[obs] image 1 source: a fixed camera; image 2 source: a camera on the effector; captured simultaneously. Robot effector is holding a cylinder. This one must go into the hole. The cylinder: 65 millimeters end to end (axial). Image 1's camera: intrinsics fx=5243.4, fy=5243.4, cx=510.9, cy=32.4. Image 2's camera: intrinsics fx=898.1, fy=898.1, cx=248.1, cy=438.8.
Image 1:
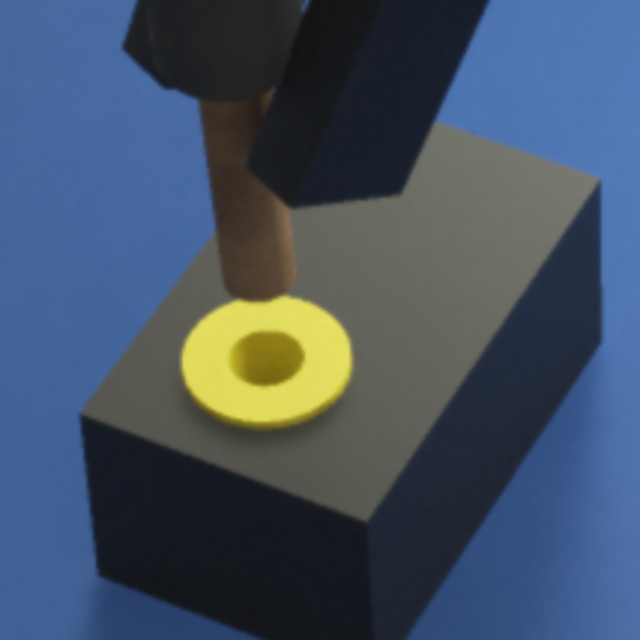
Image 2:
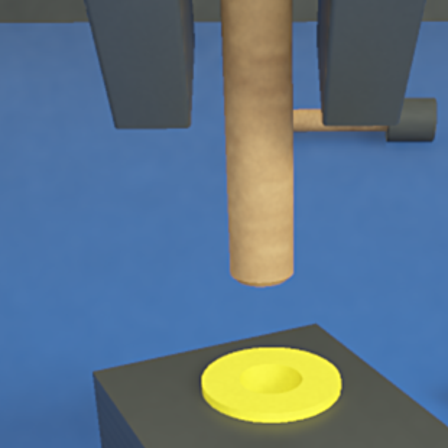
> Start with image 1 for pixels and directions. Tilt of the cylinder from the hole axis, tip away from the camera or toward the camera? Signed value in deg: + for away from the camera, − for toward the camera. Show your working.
If it were straight, the cylinder would be seen about 43° from end-on
It's seen about 41° from end-on
Its tail end leans 43 - 41 = 2° toward the camera, so its tip points away from the camera
So: +2

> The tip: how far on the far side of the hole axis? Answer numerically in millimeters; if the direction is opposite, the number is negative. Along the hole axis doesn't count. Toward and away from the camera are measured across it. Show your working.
Image 1: tip at (259, 280), hole at (266, 358)
Image 2: tip at (261, 277), hole at (271, 378)
Let g be the gap along the axis, d the offset away from image 1's camera, and s the offset to the right in image 1
s ≈ -0.1 mm
In image 1 it looks 10.1 mm out along the axis: 0.67 g + 0.74 d = 10.1
In image 2 it looks 15.3 mm out along the axis: 0.88 g - 0.25 d - 0.4 s = 15.3
Solving: g = 16.9 mm, d = -1.6 mm
So: -1.6
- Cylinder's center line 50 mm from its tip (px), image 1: (225, 13)
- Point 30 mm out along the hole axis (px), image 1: (254, 200)
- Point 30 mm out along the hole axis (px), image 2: (270, 193)
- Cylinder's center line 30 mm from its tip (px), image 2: (257, 66)
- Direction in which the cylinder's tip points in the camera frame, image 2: [0.03, 0.87, 0.49]
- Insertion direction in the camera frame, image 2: [0.01, 0.85, 0.53]
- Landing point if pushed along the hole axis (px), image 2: (262, 375)
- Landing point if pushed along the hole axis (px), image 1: (266, 367)
